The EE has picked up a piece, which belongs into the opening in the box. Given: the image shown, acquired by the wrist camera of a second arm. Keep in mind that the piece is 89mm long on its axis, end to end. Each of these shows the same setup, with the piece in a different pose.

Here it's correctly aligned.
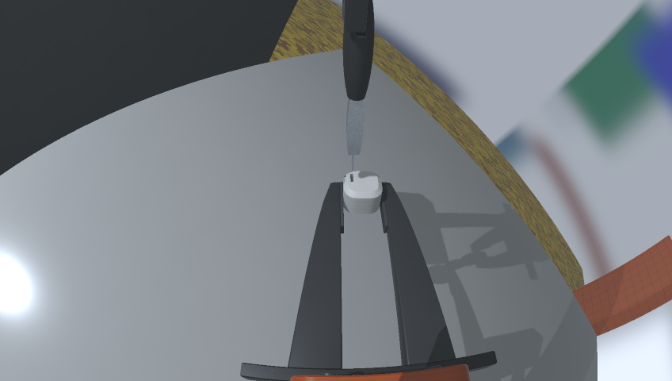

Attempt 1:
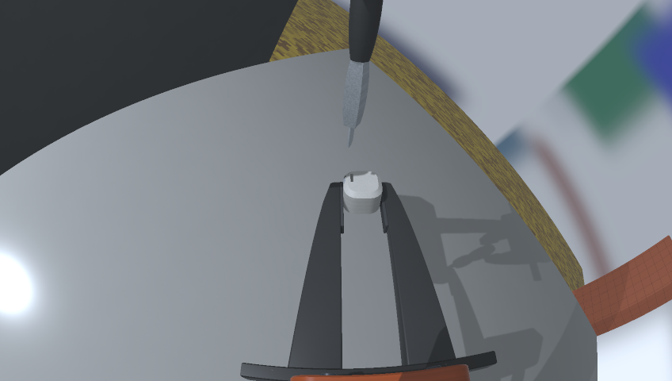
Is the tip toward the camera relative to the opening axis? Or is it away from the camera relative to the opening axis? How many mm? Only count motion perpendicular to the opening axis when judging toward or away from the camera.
toward, 2 mm
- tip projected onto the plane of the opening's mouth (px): (347, 179)

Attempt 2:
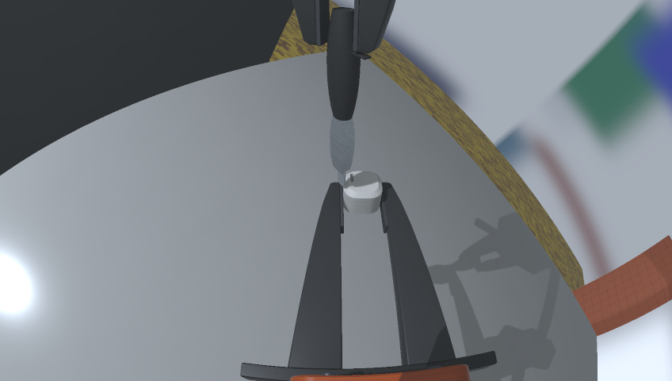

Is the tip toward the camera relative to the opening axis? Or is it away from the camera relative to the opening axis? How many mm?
toward, 6 mm
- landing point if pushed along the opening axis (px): (341, 185)

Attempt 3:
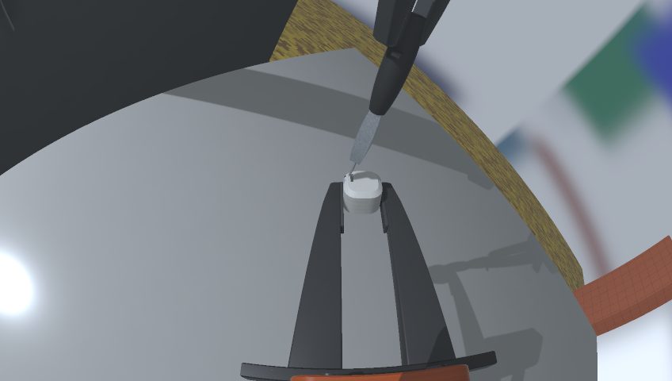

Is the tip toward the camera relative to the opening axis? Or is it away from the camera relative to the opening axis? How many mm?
0 mm
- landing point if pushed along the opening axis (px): (349, 177)

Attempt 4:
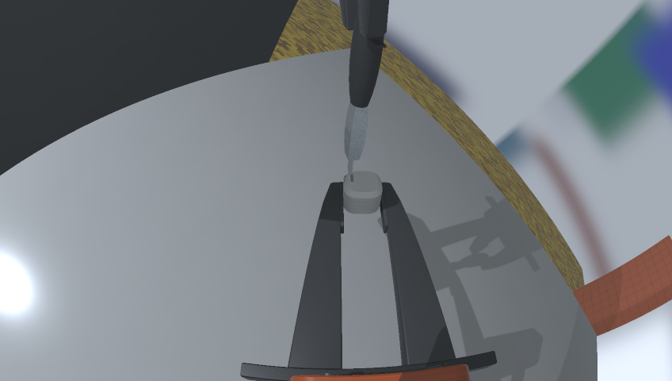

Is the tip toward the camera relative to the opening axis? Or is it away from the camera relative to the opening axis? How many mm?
toward, 1 mm
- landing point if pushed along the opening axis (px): (349, 179)

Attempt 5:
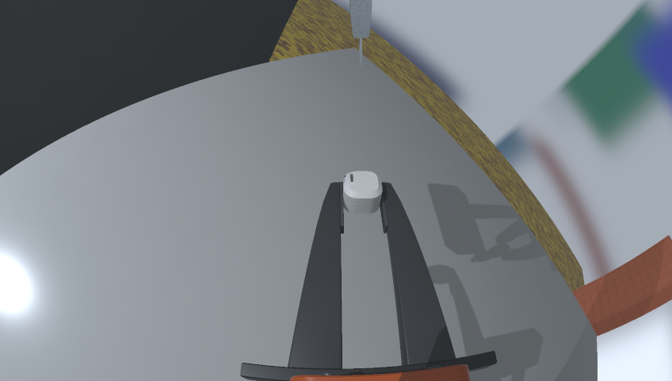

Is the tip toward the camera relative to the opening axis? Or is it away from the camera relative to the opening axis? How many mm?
toward, 1 mm
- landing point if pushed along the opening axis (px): (353, 179)

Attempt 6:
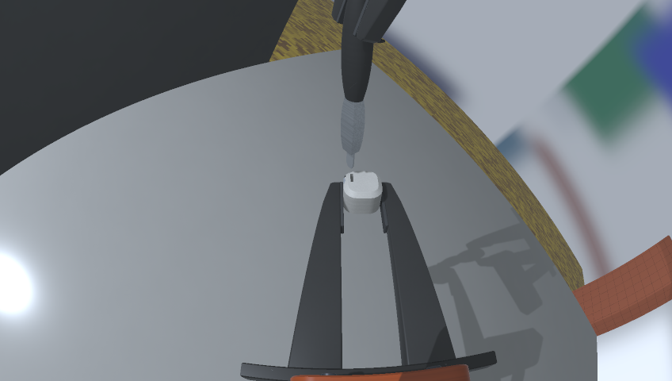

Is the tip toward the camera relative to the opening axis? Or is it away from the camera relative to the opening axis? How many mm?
away, 5 mm
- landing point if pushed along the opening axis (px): (349, 171)

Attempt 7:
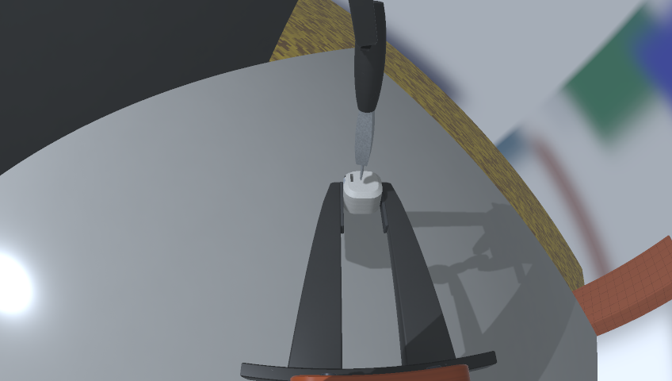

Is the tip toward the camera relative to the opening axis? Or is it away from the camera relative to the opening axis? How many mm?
toward, 3 mm
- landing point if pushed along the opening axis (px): (361, 182)
